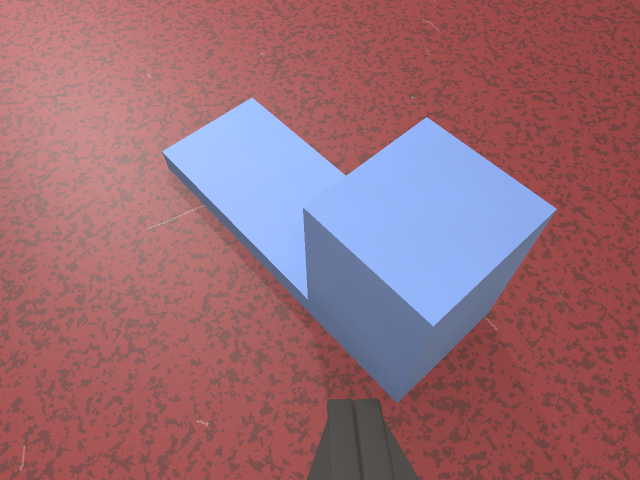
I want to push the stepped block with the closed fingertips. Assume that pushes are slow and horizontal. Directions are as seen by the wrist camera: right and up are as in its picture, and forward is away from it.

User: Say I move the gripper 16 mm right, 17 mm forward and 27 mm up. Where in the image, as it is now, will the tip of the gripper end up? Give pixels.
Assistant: (398, 312)

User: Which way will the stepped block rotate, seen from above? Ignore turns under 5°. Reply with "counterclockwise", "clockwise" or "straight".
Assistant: counterclockwise

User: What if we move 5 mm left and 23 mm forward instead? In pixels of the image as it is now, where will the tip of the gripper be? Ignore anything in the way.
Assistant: (334, 388)

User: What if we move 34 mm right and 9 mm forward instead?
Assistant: (458, 400)

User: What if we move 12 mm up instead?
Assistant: (353, 368)

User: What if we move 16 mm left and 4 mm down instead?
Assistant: (300, 423)
